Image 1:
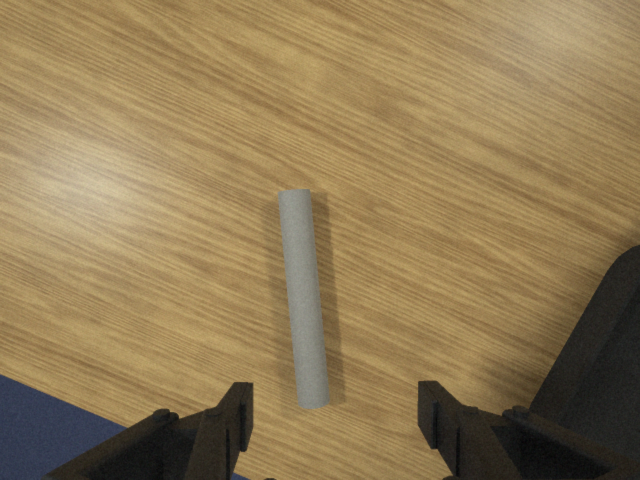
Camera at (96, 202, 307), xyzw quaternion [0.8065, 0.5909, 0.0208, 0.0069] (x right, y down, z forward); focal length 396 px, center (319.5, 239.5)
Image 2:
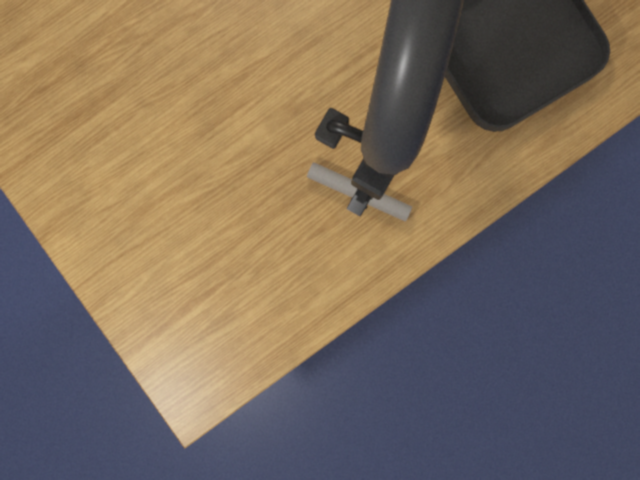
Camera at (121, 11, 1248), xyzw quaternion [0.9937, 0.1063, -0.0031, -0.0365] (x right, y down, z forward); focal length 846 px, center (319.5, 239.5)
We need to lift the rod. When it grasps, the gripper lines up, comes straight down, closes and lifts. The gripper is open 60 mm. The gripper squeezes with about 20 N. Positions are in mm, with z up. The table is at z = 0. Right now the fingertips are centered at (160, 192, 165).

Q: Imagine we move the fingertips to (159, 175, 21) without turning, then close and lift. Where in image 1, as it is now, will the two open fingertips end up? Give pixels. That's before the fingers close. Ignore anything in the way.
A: (259, 319) and (341, 319)

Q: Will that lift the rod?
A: No.

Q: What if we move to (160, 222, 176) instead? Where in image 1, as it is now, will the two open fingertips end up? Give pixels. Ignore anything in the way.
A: (334, 391) and (510, 390)

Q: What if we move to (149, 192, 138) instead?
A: (254, 351) and (393, 351)

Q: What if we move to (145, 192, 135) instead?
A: (252, 340) and (388, 339)

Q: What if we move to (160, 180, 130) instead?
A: (240, 376) and (372, 376)

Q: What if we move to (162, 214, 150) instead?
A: (312, 373) and (460, 372)

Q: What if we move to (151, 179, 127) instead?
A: (232, 356) and (363, 355)

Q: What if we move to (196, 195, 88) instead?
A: (298, 400) and (404, 399)
